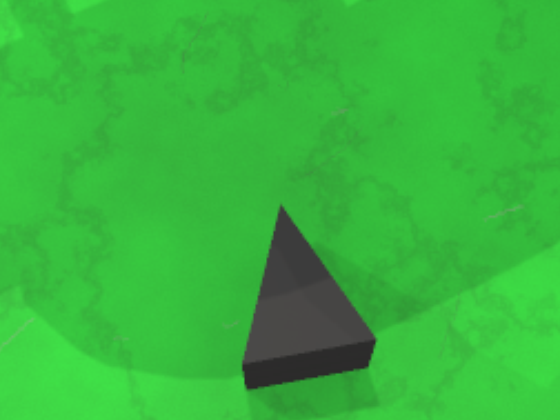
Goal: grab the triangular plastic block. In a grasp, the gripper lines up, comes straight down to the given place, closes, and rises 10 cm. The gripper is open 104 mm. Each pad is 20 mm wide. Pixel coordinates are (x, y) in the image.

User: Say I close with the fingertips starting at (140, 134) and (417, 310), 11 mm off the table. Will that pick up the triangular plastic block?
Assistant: No.
